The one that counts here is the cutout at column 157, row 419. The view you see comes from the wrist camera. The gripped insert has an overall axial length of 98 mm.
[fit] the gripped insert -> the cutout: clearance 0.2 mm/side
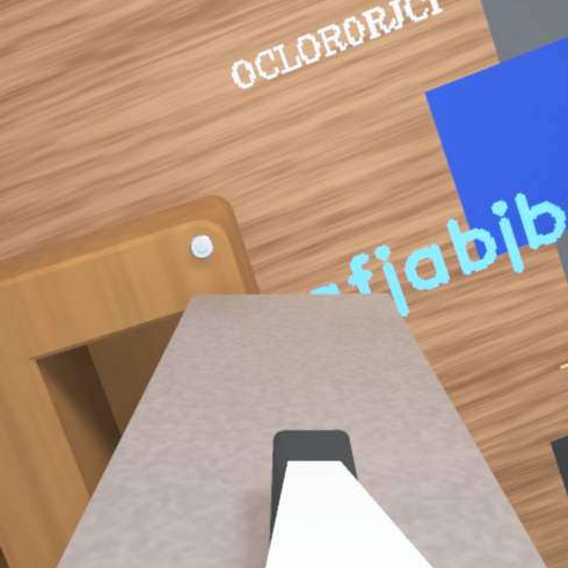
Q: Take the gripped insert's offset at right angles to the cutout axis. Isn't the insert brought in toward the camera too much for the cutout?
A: Yes
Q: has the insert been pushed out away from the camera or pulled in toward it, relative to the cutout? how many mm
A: pulled in toward the camera, 11.1 mm
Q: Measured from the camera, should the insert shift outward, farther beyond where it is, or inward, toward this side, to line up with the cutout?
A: Outward
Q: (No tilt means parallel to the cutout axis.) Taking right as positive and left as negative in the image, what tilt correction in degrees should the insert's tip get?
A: -2.9°
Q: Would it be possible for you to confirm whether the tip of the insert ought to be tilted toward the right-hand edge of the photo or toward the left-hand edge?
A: It ought to be tilted toward the left-hand edge.
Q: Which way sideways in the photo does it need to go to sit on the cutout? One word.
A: left
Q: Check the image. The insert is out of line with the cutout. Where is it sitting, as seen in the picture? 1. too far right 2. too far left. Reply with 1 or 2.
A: 1
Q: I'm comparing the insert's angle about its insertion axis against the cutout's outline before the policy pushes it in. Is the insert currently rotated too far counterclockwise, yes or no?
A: No.
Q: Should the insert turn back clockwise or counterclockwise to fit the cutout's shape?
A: counterclockwise
